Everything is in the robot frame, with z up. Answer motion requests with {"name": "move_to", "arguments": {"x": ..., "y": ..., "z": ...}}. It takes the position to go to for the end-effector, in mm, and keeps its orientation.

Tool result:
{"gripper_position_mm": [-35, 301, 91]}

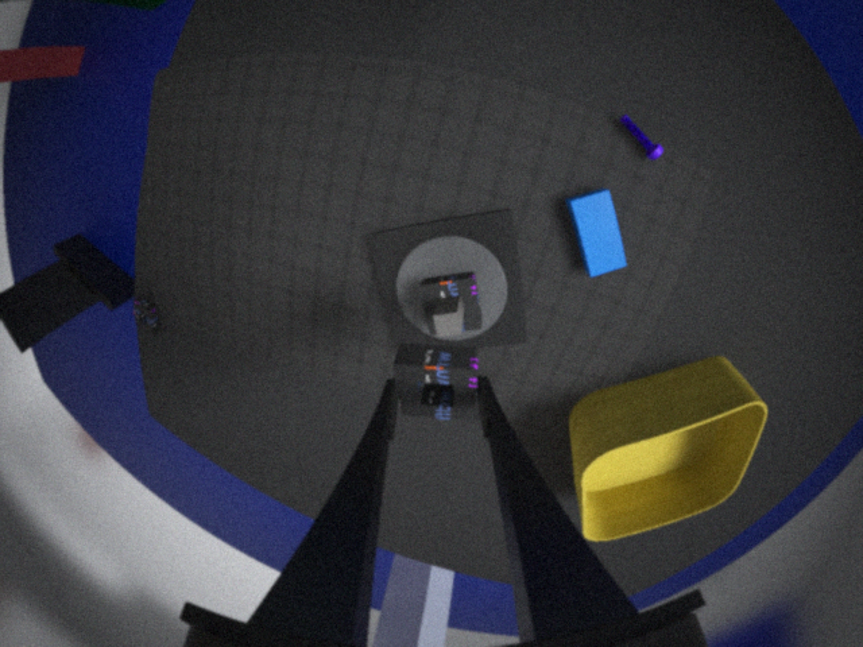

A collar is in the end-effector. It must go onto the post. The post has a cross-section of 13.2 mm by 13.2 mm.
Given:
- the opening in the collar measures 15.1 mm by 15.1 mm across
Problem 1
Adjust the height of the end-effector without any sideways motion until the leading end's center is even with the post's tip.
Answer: {"name": "move_to", "arguments": {"x": -35, "y": 301, "z": 52}}
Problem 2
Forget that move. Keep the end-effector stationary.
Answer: {"name": "move_to", "arguments": {"x": -35, "y": 301, "z": 91}}
